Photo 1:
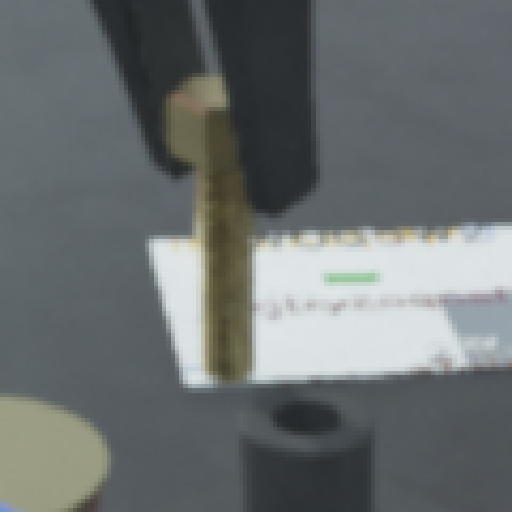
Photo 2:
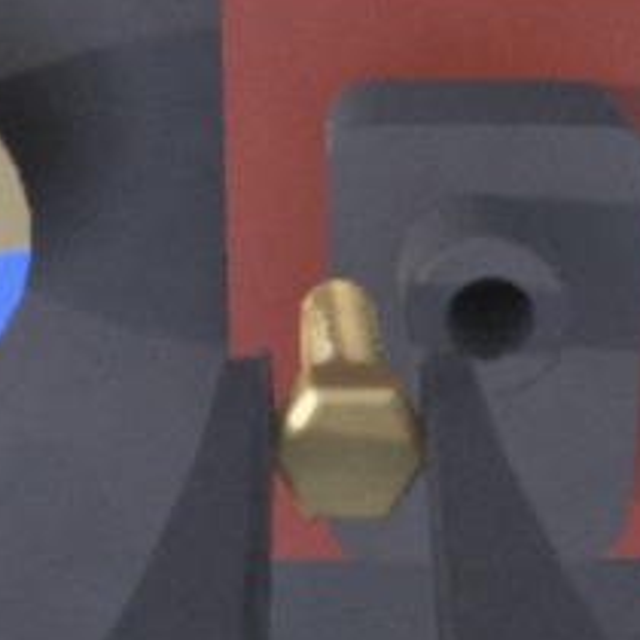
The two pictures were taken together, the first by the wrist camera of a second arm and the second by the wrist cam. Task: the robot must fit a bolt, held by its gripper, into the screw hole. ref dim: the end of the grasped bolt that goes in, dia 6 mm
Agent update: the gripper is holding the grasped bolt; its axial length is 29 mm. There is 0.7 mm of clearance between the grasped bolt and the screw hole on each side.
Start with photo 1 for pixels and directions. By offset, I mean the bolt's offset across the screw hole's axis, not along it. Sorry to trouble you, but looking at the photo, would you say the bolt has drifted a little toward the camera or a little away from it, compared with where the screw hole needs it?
away
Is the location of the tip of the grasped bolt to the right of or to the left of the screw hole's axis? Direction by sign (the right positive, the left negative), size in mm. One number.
-8
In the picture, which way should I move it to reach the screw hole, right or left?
right
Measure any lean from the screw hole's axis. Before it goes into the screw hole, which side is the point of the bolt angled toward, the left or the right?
It's angled toward the left.
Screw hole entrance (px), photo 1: [306, 418]
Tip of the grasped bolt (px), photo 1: [228, 371]
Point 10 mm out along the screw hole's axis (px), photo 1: [304, 326]
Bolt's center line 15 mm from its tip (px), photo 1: [226, 234]
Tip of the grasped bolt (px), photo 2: [337, 312]
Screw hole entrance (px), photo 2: [490, 319]
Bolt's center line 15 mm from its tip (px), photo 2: [343, 380]
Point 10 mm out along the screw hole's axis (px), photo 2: [502, 366]
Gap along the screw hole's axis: 0 mm
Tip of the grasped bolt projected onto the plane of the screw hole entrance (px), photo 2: [337, 311]
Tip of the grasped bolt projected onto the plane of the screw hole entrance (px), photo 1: [228, 373]
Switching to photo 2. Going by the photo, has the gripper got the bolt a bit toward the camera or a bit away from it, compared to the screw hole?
A bit toward the camera, 3 mm.
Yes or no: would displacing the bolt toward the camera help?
No
